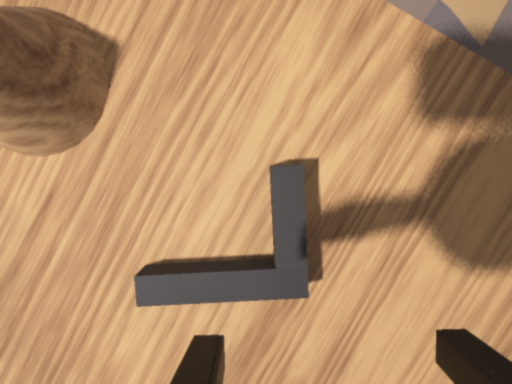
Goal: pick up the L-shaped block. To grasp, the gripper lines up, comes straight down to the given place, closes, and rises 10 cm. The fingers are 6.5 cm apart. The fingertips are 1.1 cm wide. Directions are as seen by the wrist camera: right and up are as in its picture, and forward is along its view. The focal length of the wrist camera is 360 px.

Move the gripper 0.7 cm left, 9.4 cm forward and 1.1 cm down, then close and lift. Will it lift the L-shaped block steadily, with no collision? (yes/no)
no

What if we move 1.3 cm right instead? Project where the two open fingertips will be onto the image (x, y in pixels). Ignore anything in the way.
[268, 350] and [478, 345]

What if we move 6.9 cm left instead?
[0, 350] and [210, 345]

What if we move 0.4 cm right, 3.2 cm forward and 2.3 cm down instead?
[242, 372] and [405, 368]

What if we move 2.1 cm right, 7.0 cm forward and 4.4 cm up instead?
[278, 202] and [407, 199]

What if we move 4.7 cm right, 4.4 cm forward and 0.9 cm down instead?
[342, 326] and [492, 322]

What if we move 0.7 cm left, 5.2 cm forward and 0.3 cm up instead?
[219, 294] and [362, 291]

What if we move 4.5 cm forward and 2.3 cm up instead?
[233, 251] and [383, 247]
